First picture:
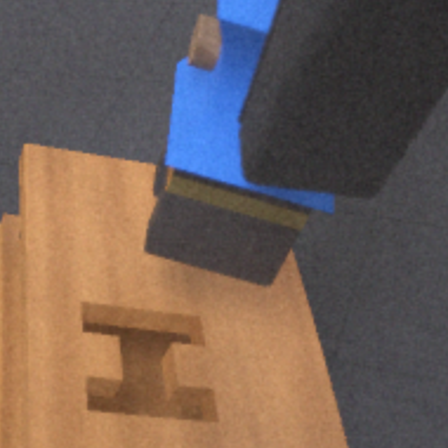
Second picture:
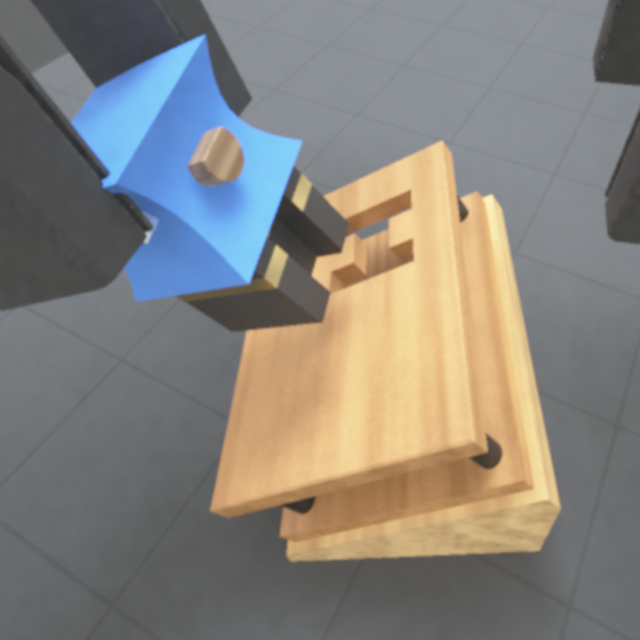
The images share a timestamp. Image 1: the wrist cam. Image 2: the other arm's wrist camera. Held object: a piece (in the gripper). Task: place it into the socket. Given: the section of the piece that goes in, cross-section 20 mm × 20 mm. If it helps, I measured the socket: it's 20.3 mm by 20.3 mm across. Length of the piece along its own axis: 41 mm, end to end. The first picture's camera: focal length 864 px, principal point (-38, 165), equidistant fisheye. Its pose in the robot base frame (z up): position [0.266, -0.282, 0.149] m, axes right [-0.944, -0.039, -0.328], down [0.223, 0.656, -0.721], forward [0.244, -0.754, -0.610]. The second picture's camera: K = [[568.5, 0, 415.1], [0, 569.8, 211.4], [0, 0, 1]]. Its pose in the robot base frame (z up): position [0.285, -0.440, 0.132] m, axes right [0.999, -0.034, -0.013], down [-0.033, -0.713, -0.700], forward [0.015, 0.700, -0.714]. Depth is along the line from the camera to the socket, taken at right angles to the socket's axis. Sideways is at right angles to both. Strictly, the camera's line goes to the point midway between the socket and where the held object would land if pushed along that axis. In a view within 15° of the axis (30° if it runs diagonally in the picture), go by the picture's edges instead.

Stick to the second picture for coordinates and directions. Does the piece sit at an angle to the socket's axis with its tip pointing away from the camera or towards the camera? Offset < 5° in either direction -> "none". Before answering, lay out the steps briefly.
If it were straight, the piece would be seen about 55° from end-on
It's seen about 52° from end-on
Its tail end leans 55 - 52 = 3° towards the camera, so its tip points away from the camera
Answer: none
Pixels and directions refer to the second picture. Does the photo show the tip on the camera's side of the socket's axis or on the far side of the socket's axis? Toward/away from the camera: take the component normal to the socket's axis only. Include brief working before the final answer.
The second picture: tip at (294, 279), socket at (371, 240)
The first picture: tip at (209, 228), socket at (148, 360)
Let g be the gap along the axis, d the offset away from the second picture's camera, and s the offset downward in the second picture
s ≈ 15.6 mm
In the second picture it looks 4.7 mm out along the axis: 0.79 g + 0.62 d - 0.05 s = 4.7
In the first picture it looks -1.6 mm across the axis (right is positive): 0.92 d + 0.4 s = -1.6
Solving: g = 13.6 mm, d = -8.5 mm
Answer: Camera's side
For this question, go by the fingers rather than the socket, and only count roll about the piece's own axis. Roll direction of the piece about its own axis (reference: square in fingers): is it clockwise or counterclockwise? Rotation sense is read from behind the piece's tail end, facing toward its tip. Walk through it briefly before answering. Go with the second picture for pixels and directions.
Across its tip, its midline runs from (278, 327) to (308, 236)
Square in the fingers, that would run from (285, 326) to (302, 237)
So it's rolled about 9° clockwise
Answer: Clockwise
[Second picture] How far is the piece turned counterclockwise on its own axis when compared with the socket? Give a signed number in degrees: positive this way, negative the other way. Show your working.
Across its tip, its midline runs from (278, 327) to (308, 236)
Matched to the socket, that would run from (288, 324) to (298, 239)
So it's rolled about 13° clockwise
Answer: -13
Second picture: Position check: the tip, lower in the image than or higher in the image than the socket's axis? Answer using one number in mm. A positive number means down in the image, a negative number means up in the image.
15.6
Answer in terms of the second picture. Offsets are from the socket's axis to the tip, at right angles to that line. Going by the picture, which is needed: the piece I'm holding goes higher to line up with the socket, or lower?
higher
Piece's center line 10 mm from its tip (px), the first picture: (230, 180)
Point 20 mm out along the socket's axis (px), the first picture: (196, 274)
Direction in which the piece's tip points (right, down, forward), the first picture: [-0.14, 0.77, 0.63]
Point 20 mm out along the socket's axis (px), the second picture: (313, 181)
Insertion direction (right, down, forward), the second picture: [0.50, 0.59, 0.63]
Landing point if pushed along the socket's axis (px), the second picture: (338, 315)
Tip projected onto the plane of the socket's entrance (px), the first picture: (179, 286)
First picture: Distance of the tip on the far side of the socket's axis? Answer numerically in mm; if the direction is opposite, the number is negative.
17.7
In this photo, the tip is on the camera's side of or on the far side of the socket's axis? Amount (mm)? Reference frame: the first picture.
17.7 mm to the far side
